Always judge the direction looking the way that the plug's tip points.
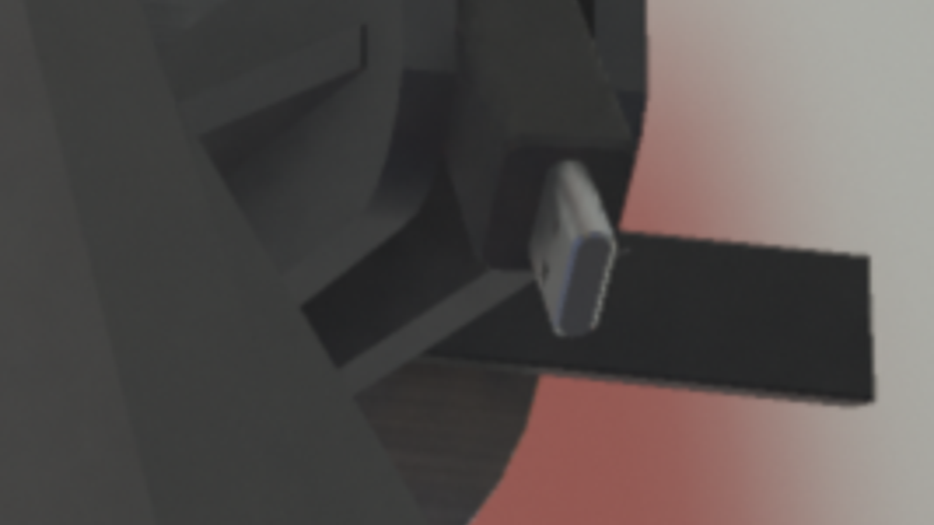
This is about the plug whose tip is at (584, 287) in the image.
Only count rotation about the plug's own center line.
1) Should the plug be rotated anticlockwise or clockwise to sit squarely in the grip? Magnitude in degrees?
4.6° anticlockwise

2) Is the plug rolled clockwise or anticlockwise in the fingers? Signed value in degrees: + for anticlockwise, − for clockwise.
-4.6
